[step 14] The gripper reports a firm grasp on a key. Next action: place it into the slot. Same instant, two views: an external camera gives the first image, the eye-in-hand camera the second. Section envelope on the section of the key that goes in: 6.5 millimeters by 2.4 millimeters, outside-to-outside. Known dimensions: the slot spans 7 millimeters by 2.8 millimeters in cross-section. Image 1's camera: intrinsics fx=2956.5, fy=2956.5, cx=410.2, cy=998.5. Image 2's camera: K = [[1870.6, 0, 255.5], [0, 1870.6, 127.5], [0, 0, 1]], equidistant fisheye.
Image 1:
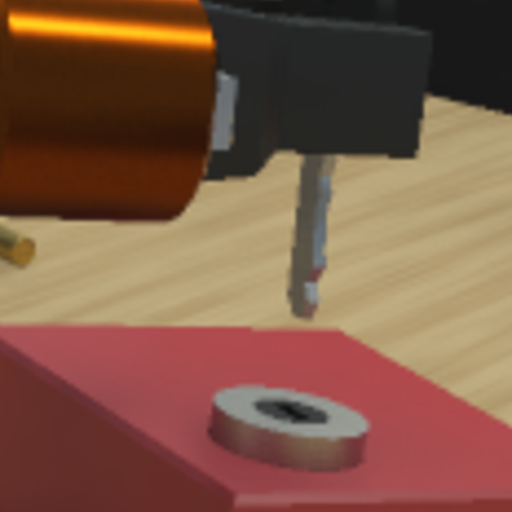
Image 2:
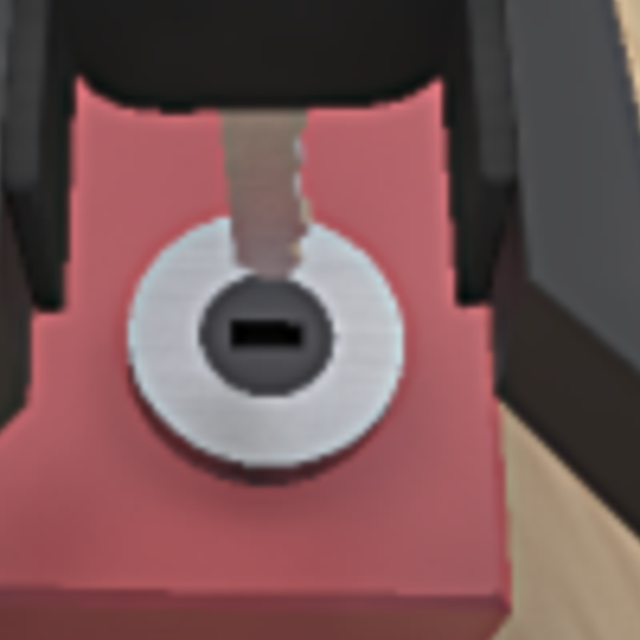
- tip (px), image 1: (302, 317)
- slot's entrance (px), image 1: (291, 411)
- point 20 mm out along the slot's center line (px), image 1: (313, 289)
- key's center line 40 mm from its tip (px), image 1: (331, 54)
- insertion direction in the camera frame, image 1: [-0.19, 0.88, 0.44]
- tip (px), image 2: (274, 266)
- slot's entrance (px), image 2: (266, 335)
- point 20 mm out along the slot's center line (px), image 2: (288, 234)
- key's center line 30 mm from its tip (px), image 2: (262, 74)
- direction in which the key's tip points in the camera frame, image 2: [0.04, 0.51, 0.86]
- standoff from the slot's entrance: 15 mm
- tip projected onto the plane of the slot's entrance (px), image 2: (259, 340)
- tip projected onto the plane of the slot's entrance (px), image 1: (286, 410)
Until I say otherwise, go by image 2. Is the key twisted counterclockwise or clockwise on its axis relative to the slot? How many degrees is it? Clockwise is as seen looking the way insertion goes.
0°
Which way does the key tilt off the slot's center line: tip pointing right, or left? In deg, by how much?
right, 7°
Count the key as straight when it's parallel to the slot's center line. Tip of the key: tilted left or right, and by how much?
Right by 7°
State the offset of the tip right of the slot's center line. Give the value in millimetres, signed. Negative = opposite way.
-1
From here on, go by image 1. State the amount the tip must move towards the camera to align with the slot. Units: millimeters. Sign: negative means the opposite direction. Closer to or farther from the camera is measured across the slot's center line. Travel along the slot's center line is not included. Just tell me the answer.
0
